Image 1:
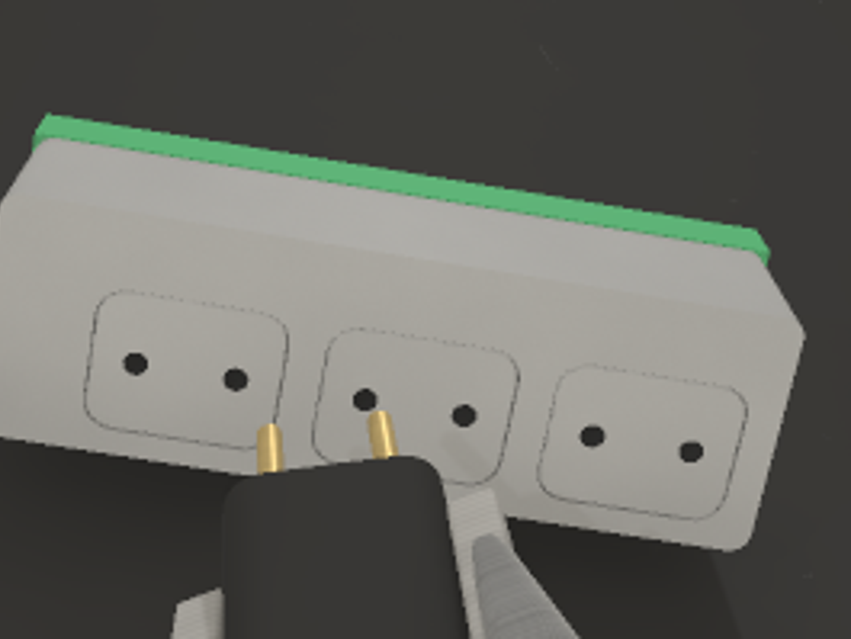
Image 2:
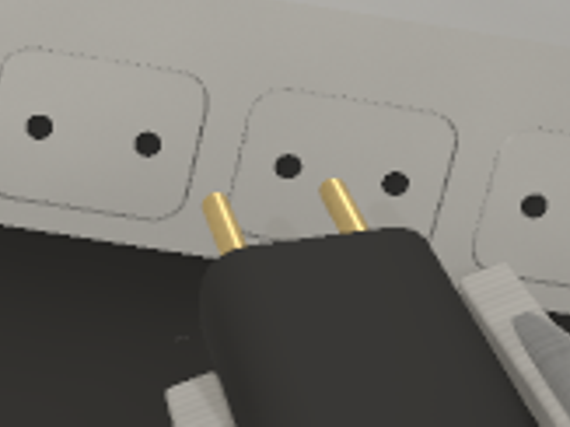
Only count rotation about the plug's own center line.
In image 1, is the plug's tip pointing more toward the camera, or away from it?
away
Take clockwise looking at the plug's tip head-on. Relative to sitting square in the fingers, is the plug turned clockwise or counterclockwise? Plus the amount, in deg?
counterclockwise, 16°
